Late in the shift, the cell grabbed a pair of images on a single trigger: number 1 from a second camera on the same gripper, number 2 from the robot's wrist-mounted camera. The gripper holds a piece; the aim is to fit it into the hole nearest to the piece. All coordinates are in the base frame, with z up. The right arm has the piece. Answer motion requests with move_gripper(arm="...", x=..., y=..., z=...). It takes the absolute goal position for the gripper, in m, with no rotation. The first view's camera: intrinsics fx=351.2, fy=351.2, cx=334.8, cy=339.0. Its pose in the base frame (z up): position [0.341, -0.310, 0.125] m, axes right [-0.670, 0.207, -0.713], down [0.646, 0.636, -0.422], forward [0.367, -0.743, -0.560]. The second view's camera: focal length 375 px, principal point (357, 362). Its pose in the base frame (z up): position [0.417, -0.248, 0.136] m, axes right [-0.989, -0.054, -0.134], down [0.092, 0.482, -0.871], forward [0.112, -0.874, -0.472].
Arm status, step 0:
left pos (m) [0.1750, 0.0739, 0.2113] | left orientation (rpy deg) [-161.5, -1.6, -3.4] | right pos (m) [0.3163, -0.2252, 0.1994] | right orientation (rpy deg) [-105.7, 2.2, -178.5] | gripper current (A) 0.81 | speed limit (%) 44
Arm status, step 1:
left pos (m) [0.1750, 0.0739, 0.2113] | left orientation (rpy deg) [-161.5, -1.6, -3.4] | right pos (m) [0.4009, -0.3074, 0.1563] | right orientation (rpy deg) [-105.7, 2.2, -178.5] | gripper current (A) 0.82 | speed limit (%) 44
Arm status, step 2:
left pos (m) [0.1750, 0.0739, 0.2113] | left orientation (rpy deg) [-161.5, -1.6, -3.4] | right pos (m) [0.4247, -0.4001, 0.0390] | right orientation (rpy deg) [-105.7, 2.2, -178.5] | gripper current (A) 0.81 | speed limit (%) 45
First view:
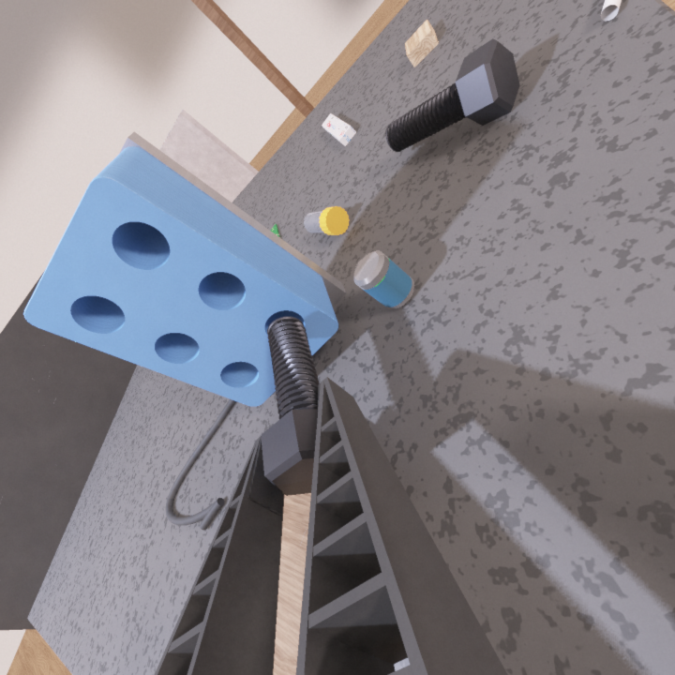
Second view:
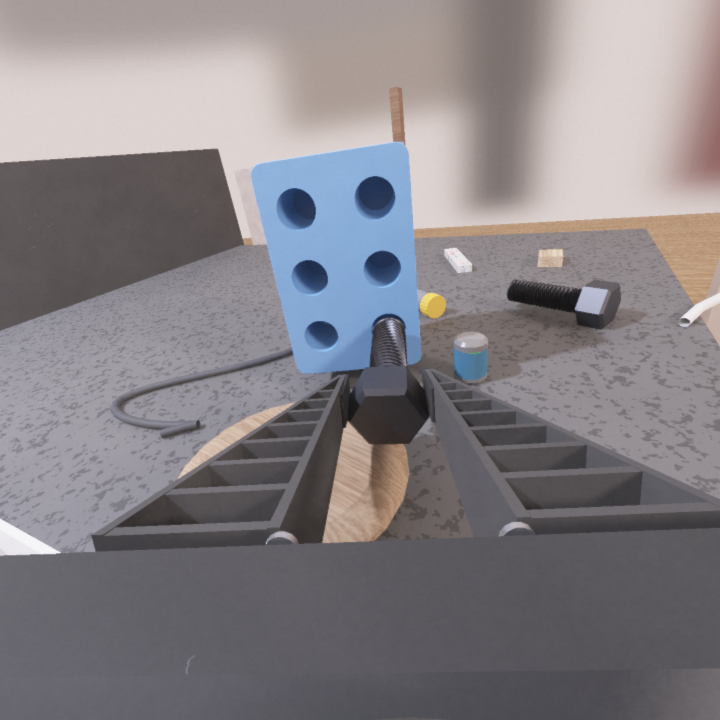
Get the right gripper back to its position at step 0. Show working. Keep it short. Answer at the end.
Now at [0.4247, -0.4001, 0.0390]
Move by [-0.1084, 0.1749, 0.1604]
x: 0.4247 - 0.1084 = 0.3163
y: -0.4001 + 0.1749 = -0.2252
z: 0.0390 + 0.1604 = 0.1994
So: move_gripper(arm="right", x=0.3163, y=-0.2252, z=0.1994)
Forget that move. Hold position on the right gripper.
move_gripper(arm="right", x=0.4247, y=-0.4001, z=0.0390)
